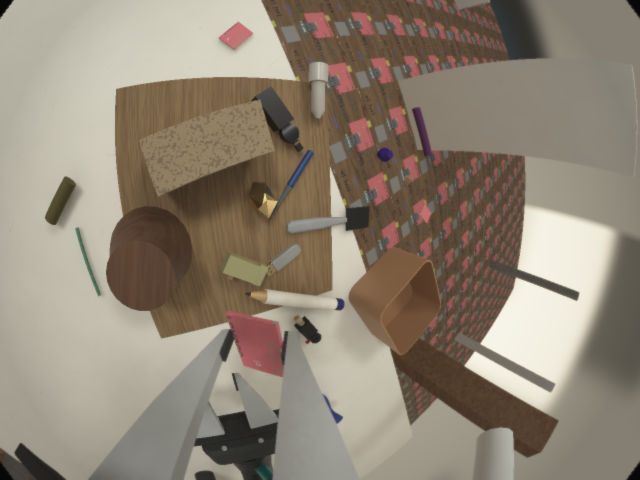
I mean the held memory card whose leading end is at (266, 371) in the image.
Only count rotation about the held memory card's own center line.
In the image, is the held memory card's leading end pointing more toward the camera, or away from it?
Away

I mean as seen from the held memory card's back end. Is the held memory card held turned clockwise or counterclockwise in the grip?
Clockwise
